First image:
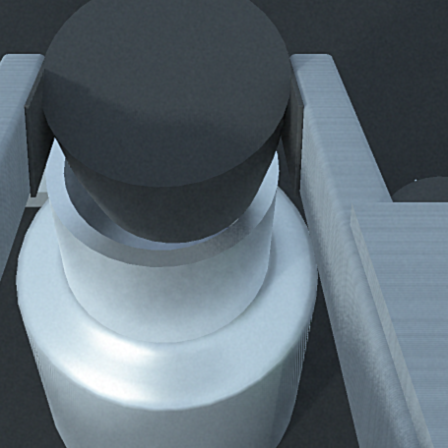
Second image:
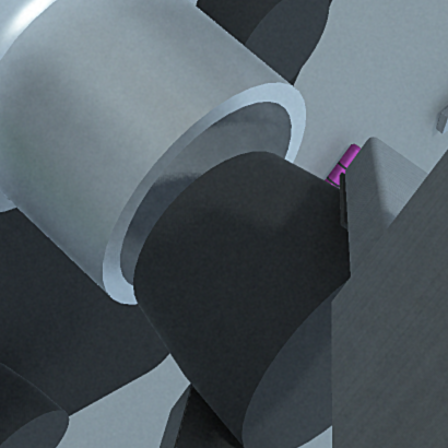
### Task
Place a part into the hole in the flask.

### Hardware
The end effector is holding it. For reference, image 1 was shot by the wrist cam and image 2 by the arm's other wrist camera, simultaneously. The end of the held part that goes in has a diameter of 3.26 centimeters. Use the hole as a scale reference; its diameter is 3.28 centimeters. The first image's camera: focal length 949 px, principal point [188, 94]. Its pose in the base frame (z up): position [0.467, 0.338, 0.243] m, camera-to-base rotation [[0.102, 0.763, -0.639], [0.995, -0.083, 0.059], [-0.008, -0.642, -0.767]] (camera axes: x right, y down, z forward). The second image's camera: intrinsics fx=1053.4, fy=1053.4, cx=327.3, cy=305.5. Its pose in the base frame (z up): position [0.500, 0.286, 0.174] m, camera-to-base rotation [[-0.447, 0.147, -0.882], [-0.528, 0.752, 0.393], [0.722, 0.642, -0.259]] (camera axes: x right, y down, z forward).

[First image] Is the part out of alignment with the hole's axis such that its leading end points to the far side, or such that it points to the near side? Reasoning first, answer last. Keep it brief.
If it were straight, the part would be seen about 36° from end-on
It's seen about 28° from end-on
Its tail end leans 36 - 28 = 8° to the near side, so its leading end points to the far side
Answer: far side
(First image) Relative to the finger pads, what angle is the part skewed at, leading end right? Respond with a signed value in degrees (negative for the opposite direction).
3
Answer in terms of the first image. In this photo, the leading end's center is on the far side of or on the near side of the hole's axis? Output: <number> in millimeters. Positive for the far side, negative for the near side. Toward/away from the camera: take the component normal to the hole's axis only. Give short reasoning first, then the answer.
The first image: leading end at [175, 161], hole at [162, 164]
The second image: leading end at [216, 237], hole at [209, 198]
Let g be the gap along the axis, d the offset away from the first image's camera, and s the offset to the right in the first image
s ≈ 2.2 mm
In the first image it looks 0.3 mm out along the axis: 0.58 g + 0.81 d - 0.01 s = 0.3
In the second image it looks 4.2 mm out along the axis: 0.92 g + 0.37 d + 0.14 s = 4.2
Solving: g = 5.7 mm, d = -3.7 mm
Answer: -3.7
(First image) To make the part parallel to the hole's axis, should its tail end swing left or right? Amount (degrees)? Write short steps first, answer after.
Leading end at [175, 161]
20 mm back along its center line: [167, 95]
If it were straight, that would be at [173, 80]
The difference has a component of 6.3 px left
At about 7.01 px/mm, that's 6.3 / 7.01 = 0.9 mm
Its tail end leans asin(0.9 / 20) = 3° that way, so its leading end points right
Answer: right, 3°
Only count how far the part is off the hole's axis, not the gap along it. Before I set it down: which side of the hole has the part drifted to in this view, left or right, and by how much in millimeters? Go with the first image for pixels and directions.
Right, 2.2 millimeters
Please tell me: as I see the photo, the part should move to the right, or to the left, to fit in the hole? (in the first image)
To the left
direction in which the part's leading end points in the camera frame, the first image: [0.05, 0.53, 0.84]
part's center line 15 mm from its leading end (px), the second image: [290, 305]
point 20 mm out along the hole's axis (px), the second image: [312, 289]
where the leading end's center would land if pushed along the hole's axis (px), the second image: [187, 211]
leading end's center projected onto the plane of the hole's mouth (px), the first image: [176, 182]
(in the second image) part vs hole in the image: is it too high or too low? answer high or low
low
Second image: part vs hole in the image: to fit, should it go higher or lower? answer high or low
high
